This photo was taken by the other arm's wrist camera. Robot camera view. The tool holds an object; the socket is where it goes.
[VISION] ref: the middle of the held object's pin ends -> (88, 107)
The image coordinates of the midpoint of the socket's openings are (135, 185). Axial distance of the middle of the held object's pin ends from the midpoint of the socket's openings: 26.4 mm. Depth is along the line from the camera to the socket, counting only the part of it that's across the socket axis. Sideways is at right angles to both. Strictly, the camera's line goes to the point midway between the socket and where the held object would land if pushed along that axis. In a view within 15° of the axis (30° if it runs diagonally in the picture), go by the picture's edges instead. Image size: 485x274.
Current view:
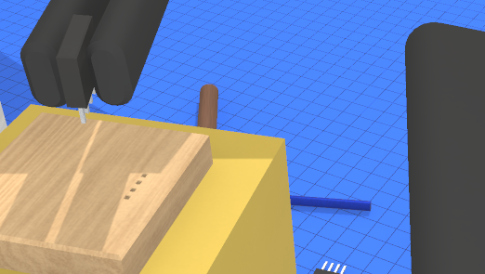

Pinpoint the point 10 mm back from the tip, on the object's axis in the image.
(81, 70)

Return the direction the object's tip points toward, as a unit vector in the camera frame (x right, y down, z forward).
[-0.10, 0.71, 0.69]

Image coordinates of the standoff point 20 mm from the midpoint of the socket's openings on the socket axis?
(120, 108)

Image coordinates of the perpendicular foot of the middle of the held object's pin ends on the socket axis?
(115, 81)

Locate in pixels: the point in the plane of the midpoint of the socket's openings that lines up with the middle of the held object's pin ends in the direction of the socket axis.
(112, 213)

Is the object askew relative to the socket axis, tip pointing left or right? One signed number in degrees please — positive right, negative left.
-1

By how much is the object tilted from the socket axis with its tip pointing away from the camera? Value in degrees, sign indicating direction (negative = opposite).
+15

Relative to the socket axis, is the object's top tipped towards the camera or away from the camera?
Towards

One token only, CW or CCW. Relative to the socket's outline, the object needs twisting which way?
CW

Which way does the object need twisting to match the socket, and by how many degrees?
Clockwise, 14°

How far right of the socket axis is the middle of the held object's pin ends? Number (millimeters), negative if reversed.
-6

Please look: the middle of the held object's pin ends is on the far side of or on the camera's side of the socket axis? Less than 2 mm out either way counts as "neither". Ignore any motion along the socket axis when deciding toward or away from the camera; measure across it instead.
Camera's side

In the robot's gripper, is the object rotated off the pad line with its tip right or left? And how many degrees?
7 deg left
